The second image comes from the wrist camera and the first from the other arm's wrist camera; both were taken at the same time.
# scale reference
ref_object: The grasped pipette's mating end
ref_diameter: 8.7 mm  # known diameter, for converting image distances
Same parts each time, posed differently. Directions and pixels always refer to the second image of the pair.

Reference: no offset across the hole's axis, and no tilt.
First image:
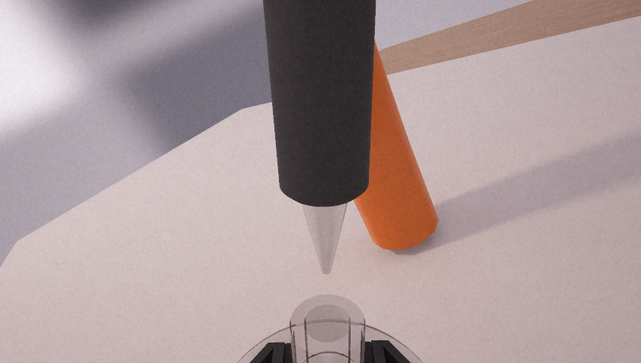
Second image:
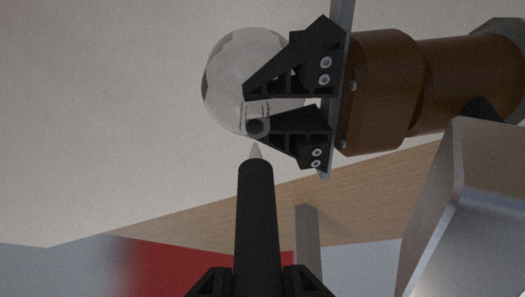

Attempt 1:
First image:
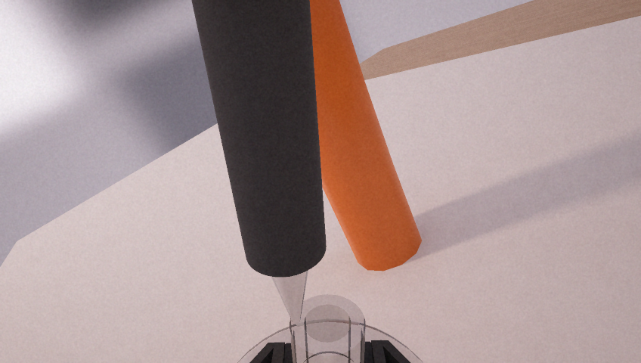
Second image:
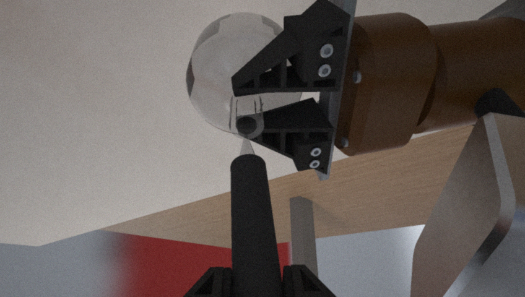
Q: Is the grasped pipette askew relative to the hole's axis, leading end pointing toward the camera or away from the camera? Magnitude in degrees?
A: 2° toward

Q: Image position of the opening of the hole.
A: [246, 125]
